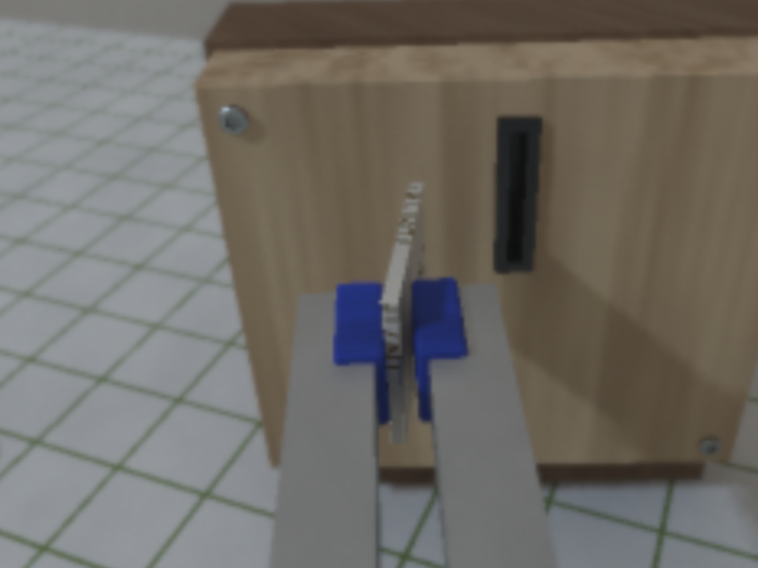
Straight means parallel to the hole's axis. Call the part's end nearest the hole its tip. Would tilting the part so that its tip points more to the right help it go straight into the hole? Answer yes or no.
no
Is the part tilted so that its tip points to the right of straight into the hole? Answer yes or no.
yes
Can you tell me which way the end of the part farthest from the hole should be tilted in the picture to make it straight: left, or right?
Right
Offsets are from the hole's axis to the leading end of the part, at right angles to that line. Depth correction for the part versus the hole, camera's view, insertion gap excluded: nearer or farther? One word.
nearer
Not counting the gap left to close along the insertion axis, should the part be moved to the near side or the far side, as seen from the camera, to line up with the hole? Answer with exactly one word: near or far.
near
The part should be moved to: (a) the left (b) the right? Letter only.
b
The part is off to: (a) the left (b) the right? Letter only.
a
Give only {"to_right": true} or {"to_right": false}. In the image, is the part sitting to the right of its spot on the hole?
{"to_right": false}
